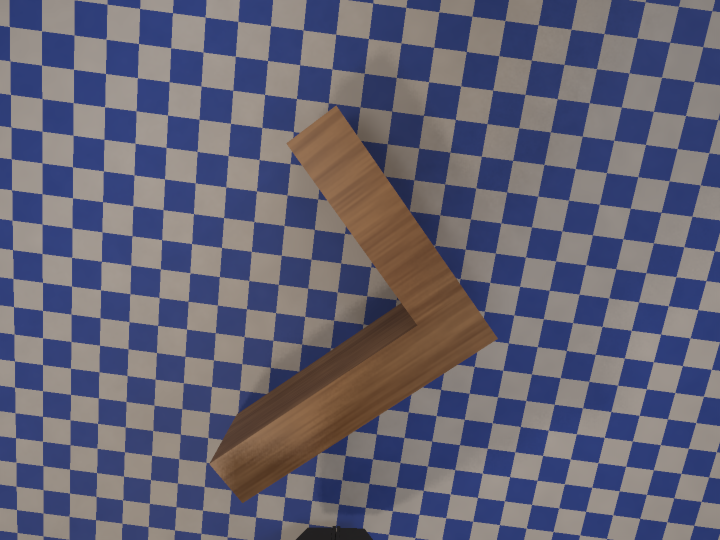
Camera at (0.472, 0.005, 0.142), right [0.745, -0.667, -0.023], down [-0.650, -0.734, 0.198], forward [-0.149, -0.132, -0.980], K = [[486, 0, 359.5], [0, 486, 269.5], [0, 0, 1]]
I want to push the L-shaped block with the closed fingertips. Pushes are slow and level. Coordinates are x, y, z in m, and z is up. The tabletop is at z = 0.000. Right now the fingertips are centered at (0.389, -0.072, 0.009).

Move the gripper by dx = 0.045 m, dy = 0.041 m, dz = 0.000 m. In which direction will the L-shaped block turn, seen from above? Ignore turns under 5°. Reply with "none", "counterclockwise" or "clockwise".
clockwise
